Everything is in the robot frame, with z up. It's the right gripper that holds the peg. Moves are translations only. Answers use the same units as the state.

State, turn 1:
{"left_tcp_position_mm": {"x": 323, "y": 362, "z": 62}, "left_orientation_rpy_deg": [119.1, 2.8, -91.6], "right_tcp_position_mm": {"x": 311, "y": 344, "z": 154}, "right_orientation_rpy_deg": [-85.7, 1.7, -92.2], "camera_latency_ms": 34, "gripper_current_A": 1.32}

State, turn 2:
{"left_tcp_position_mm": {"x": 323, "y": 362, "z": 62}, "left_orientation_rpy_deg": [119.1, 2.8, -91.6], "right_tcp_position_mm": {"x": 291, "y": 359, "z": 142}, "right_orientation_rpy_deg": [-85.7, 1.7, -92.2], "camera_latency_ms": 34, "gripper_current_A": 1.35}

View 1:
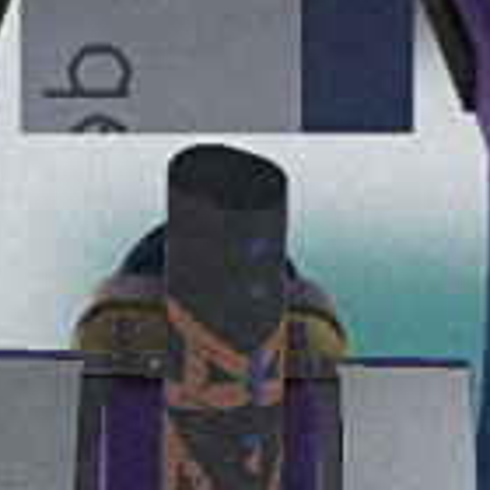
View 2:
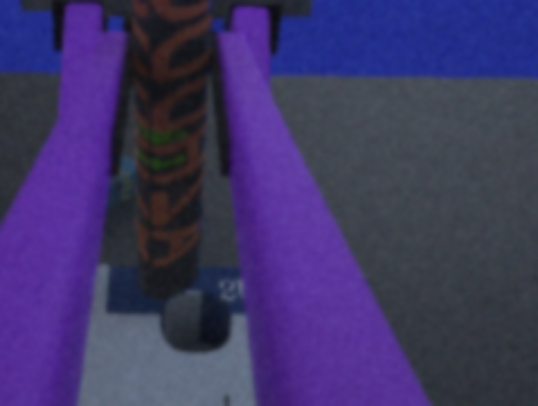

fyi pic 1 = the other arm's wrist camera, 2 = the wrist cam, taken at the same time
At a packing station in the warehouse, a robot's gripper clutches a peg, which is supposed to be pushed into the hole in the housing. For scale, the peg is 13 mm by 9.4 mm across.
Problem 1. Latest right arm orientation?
[-85.7, 1.7, -92.2]
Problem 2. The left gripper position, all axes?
{"x": 323, "y": 362, "z": 62}
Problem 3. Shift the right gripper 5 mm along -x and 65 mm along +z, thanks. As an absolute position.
{"x": 286, "y": 359, "z": 207}
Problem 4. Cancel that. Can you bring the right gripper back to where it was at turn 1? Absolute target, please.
{"x": 311, "y": 344, "z": 154}
